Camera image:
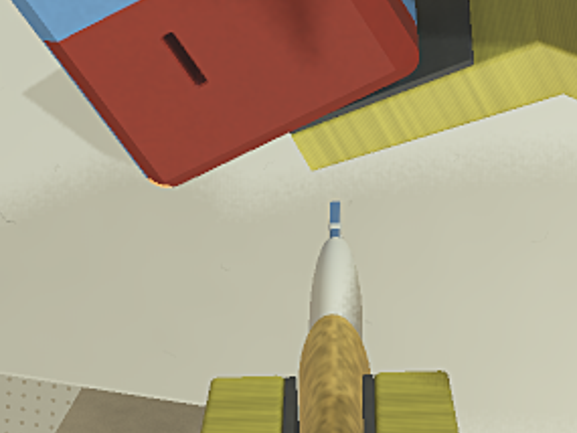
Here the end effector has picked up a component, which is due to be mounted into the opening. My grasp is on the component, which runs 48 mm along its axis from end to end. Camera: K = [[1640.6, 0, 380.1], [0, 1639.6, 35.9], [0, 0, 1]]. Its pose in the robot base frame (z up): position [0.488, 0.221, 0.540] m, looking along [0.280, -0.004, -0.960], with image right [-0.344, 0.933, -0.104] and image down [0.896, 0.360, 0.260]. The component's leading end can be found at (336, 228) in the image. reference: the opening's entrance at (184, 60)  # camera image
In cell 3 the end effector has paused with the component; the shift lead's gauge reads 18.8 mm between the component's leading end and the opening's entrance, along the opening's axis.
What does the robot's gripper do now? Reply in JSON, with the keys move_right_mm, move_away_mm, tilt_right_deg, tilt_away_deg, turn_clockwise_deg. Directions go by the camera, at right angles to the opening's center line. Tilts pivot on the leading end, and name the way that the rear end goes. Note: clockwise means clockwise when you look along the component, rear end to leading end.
{"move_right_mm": -15.7, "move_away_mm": -5.2, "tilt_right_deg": 0, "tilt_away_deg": 0, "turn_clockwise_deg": -28}
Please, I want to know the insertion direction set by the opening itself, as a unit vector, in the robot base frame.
[-0.19, -0.20, -0.96]
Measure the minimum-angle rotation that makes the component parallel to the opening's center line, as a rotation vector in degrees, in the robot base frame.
[0, 0, 0]
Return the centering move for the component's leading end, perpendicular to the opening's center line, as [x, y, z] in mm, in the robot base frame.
[-1.1, -16.2, 3.6]
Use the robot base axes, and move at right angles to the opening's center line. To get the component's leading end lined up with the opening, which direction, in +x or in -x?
-x
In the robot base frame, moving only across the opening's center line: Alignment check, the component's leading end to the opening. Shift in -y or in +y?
-y
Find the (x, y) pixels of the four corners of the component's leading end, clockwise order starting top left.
(329, 200), (341, 199), (343, 255), (332, 256)
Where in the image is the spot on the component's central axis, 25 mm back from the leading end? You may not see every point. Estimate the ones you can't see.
(335, 419)
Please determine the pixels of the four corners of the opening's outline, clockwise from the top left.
(161, 38), (171, 32), (207, 82), (196, 87)
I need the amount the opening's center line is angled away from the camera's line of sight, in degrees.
31.0°
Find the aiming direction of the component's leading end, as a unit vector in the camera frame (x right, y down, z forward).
[-0.02, -0.50, 0.87]
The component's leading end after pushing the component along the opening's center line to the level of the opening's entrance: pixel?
(337, 117)
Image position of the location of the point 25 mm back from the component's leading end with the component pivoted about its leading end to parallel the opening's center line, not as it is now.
(335, 419)
